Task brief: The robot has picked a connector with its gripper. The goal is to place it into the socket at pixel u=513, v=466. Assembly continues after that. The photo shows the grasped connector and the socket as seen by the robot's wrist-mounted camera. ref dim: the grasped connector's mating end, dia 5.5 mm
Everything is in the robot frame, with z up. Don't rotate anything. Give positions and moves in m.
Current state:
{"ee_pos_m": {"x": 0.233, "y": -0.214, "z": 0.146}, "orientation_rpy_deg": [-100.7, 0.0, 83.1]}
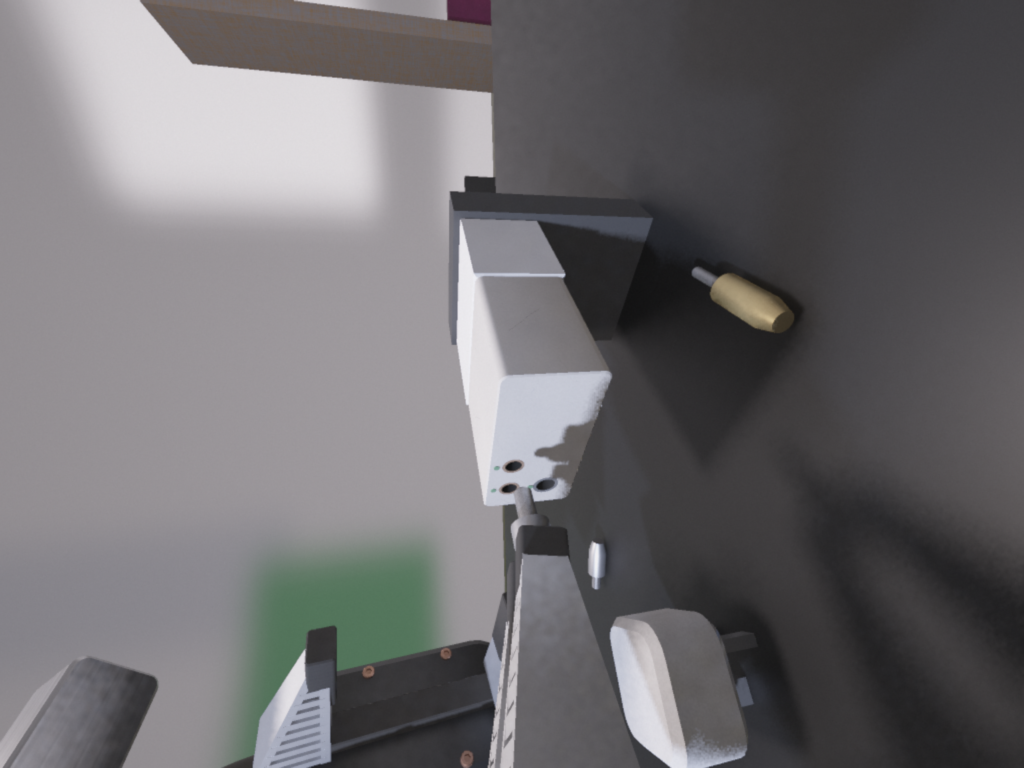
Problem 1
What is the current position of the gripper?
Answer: {"x": 0.233, "y": -0.214, "z": 0.146}
